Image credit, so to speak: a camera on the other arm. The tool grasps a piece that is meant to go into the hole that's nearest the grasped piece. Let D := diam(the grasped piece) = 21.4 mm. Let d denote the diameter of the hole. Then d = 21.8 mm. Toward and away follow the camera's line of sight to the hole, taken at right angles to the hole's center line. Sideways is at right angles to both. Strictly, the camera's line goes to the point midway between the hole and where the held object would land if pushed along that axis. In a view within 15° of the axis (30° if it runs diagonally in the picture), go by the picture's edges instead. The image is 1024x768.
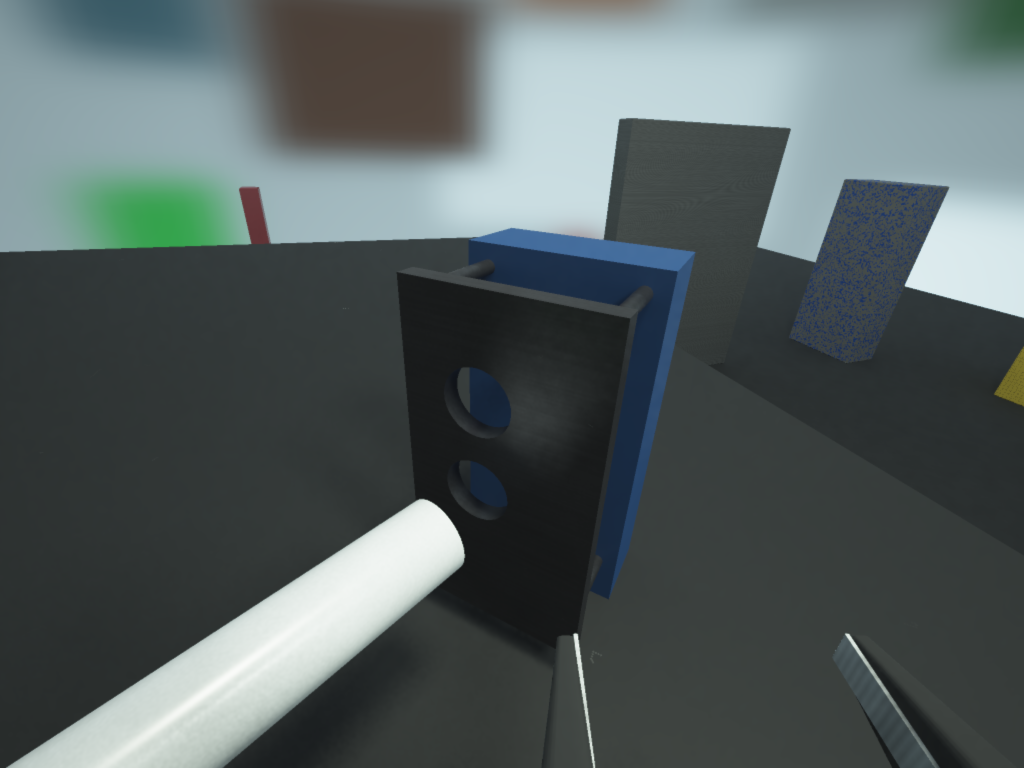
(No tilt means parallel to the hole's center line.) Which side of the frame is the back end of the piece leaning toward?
Left
